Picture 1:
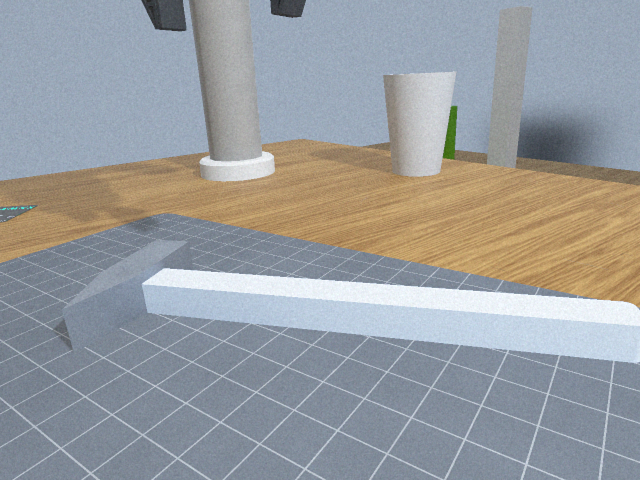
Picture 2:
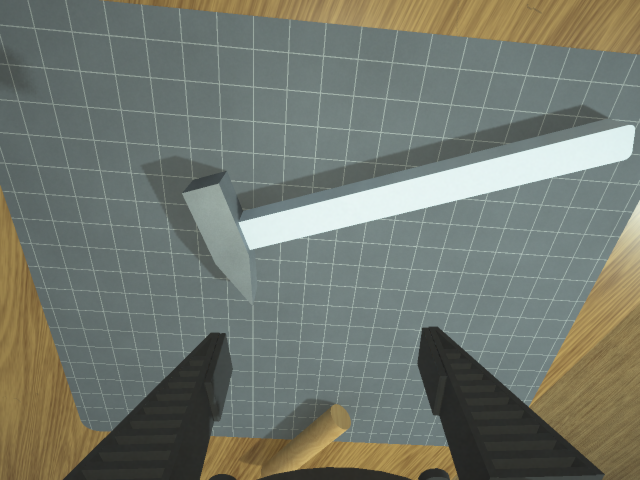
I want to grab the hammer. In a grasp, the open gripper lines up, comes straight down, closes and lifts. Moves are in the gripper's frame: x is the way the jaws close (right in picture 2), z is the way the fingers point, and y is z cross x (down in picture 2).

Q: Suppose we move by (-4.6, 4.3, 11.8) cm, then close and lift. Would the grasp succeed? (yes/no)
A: yes

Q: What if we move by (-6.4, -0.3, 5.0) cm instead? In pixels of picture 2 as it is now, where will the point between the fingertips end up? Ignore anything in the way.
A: (166, 257)

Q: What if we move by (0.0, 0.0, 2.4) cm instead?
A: (323, 297)
